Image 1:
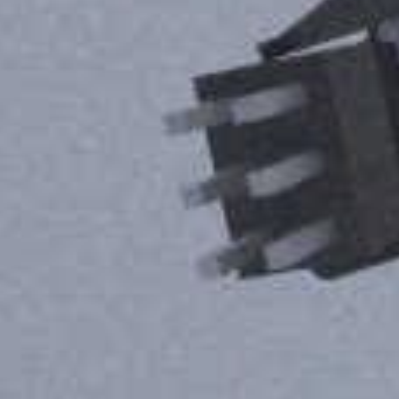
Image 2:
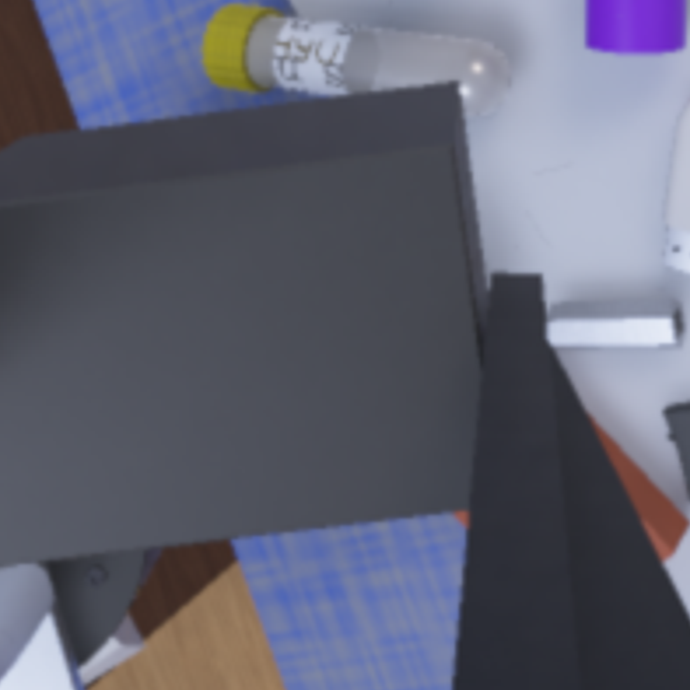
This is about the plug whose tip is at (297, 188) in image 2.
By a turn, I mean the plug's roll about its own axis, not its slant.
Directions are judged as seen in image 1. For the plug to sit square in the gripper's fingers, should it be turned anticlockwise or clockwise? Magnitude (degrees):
Anticlockwise, 7.4°

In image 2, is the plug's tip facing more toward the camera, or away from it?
Away

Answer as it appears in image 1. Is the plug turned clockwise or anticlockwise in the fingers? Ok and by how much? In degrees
Clockwise, 7.4°
